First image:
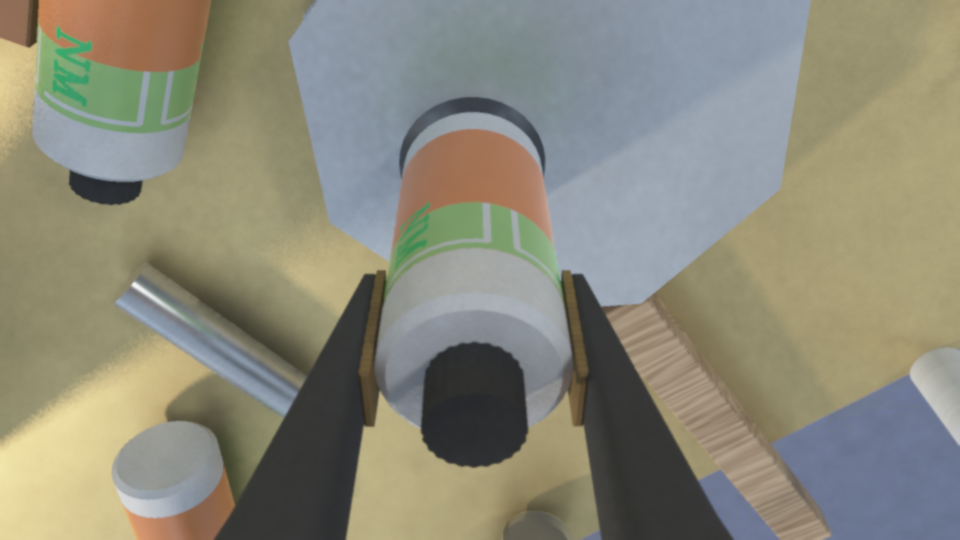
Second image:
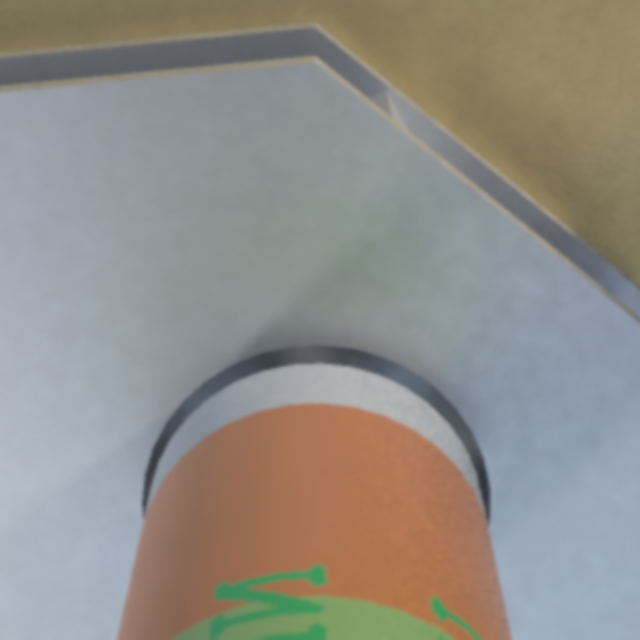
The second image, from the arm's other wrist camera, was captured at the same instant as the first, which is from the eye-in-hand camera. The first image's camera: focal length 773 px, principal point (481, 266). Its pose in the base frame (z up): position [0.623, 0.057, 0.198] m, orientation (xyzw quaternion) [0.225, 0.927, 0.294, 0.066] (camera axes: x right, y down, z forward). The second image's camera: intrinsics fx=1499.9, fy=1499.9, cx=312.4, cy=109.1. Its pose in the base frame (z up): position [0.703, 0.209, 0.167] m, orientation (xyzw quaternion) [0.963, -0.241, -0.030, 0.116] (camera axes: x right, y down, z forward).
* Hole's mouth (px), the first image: (472, 165)
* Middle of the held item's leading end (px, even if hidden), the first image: (472, 173)
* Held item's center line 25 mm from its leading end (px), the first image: (473, 225)
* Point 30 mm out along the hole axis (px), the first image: (472, 229)
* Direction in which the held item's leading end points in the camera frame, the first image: [-0.01, -0.57, 0.82]
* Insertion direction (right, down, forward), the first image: [-0.01, -0.57, 0.82]
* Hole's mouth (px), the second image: (316, 508)
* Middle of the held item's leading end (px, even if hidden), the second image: (315, 509)
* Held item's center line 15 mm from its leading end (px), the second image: (315, 587)
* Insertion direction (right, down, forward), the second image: [0.00, -0.24, 0.97]
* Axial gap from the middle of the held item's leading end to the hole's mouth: 2.0 mm
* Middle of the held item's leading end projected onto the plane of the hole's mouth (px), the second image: (315, 500)
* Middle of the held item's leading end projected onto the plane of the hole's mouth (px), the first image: (472, 169)
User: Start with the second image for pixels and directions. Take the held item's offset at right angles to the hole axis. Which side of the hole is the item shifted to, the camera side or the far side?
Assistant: The camera side, 0.9 mm.
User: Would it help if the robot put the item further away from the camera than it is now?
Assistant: Yes
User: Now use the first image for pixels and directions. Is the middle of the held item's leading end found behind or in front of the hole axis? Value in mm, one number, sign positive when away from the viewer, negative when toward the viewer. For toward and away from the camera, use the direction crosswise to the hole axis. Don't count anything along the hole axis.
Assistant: 0.9
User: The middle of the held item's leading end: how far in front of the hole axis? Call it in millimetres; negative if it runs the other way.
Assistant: -0.9
